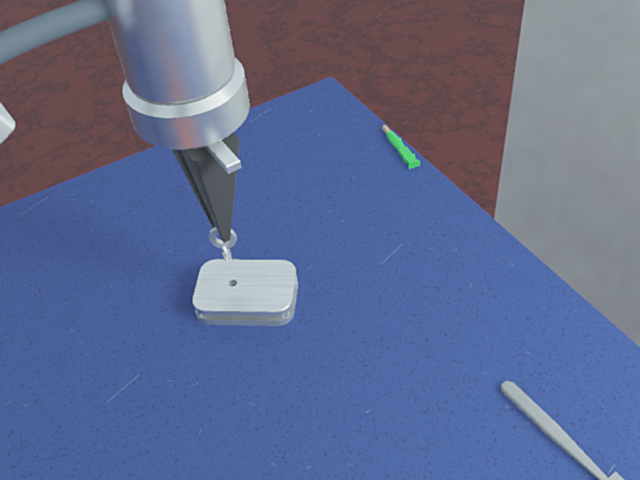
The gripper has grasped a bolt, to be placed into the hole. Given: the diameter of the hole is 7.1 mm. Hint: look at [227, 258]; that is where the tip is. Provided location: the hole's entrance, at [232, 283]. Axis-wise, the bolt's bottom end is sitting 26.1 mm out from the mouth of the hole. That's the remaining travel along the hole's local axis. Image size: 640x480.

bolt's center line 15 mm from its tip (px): [224, 245]
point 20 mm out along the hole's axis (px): [229, 265]
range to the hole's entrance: 58.6 cm
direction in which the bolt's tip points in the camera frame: [0.07, 0.69, 0.72]
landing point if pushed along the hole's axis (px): [233, 281]
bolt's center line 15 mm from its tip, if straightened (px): [224, 245]
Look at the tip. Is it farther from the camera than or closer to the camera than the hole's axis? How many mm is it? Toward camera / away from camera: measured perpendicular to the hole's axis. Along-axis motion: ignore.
farther, 1.9 mm
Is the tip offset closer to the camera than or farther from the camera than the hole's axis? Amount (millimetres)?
farther, 1.9 mm
